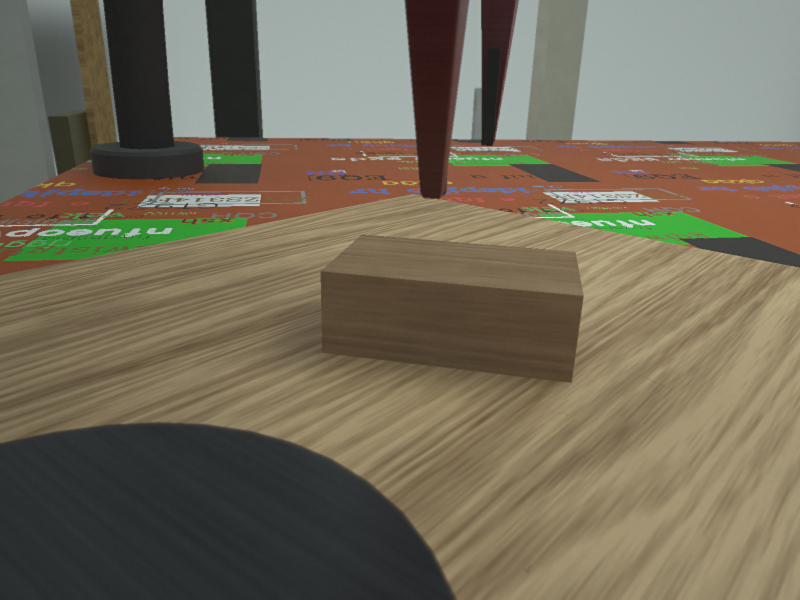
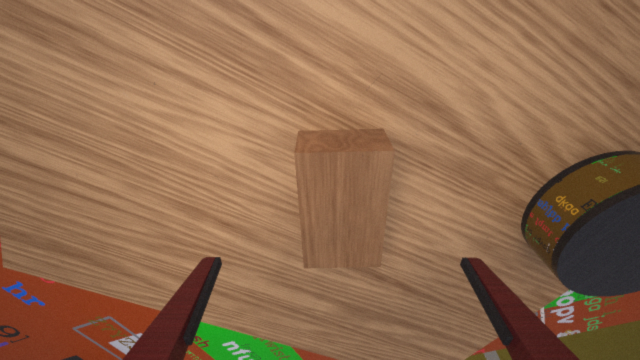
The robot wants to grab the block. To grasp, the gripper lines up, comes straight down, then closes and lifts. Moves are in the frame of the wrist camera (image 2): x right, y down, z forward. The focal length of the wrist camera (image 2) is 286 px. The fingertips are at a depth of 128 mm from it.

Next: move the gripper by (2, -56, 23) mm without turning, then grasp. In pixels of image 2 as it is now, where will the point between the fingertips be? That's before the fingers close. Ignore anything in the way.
(341, 141)

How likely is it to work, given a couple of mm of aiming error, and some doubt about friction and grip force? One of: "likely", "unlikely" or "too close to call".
likely
